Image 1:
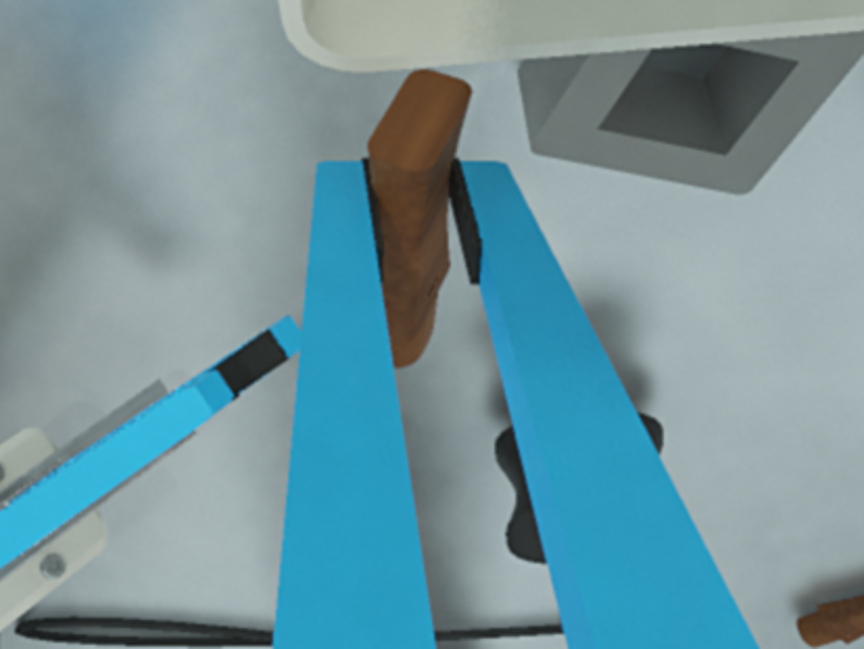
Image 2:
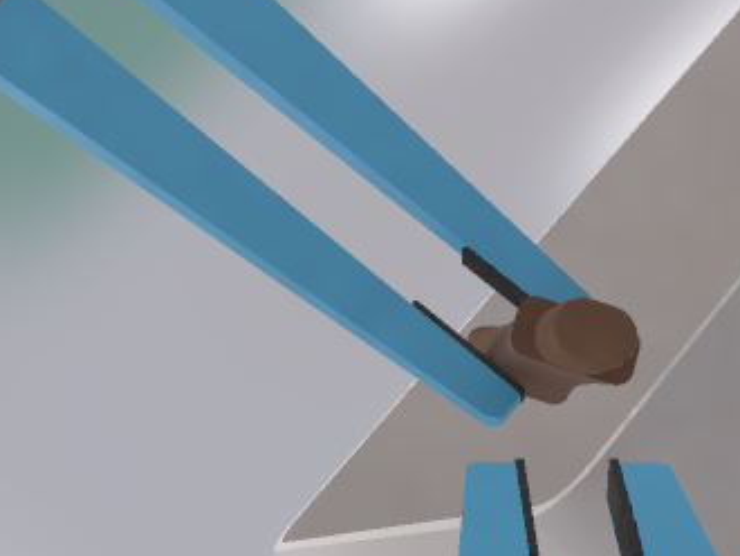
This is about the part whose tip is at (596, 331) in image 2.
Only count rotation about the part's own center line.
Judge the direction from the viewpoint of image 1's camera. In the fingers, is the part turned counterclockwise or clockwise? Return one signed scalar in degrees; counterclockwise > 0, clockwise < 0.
-26

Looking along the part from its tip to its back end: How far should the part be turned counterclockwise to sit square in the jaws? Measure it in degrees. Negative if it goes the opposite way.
-26

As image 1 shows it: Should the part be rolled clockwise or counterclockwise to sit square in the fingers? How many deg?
26° counterclockwise
